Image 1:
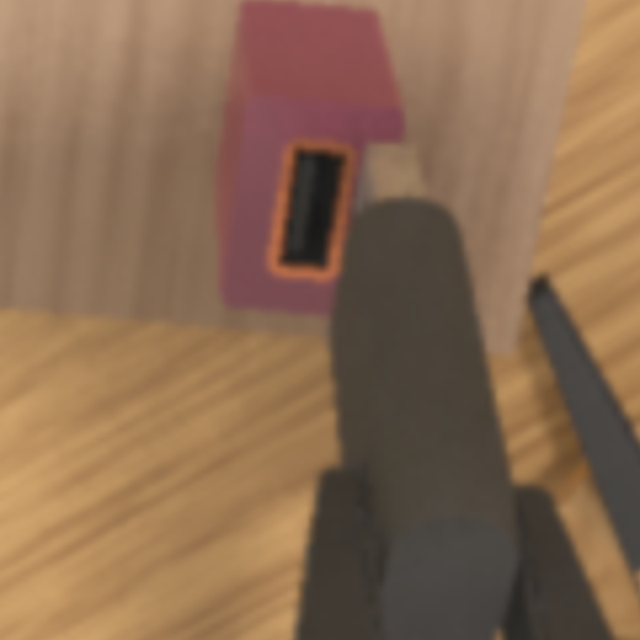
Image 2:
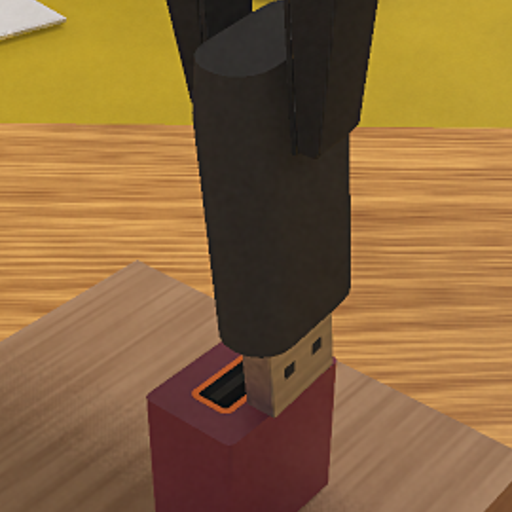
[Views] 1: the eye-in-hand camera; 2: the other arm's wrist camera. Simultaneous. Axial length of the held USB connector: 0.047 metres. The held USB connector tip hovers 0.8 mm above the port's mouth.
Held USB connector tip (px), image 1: (380, 199)
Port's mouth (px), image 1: (311, 210)
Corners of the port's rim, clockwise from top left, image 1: (294, 146), (347, 151), (328, 271), (276, 266)
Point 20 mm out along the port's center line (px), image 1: (329, 335)
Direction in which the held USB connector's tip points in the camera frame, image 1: [0.00, -0.45, 0.89]
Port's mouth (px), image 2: (243, 377)
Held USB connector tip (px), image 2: (290, 383)
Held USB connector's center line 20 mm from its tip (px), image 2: (282, 256)
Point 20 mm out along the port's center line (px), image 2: (243, 243)
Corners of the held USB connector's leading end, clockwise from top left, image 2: (246, 404), (306, 349), (334, 363), (274, 419)
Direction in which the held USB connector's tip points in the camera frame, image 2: [0.03, 0.70, 0.71]
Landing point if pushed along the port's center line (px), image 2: (290, 388)
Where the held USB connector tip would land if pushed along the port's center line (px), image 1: (379, 194)

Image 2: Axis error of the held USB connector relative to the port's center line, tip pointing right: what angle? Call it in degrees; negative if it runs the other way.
4

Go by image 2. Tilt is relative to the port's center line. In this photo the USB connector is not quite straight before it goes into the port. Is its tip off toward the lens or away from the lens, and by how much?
Away from the lens, 5°

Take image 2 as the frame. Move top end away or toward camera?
away

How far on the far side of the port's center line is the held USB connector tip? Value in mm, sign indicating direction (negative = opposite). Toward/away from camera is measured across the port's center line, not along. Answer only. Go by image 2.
-2

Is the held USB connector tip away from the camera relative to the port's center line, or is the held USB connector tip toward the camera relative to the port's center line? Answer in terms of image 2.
Toward

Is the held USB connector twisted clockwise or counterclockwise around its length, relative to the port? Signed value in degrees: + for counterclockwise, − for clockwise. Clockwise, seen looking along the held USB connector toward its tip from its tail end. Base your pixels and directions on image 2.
0
